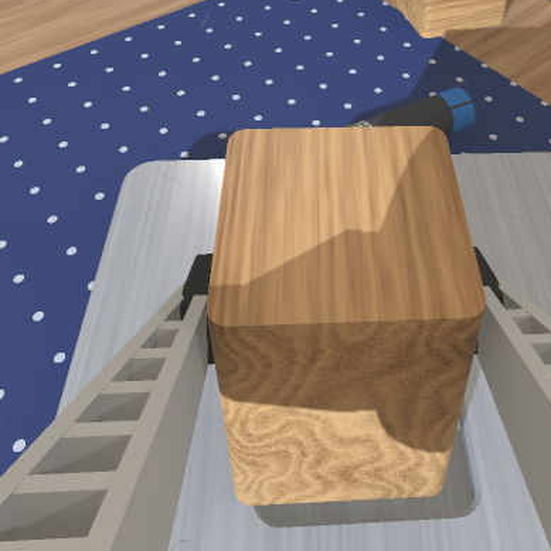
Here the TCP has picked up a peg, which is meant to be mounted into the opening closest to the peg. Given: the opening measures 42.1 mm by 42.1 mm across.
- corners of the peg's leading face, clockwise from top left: [247, 312], [418, 306], [447, 495], [233, 506]
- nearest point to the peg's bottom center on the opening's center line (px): [362, 394]
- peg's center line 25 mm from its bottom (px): [339, 325]
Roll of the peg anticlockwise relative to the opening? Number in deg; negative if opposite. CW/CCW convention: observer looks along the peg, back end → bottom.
0
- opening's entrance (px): [361, 403]
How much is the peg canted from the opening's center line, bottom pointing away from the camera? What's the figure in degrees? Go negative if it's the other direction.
0
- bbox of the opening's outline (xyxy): [256, 311, 480, 523]
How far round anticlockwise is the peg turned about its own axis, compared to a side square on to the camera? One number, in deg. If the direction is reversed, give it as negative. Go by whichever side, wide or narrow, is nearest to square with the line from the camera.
4
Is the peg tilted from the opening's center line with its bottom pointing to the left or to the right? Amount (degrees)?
0°
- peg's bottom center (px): [337, 394]
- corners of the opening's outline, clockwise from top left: [266, 318], [443, 311], [480, 510], [256, 523]
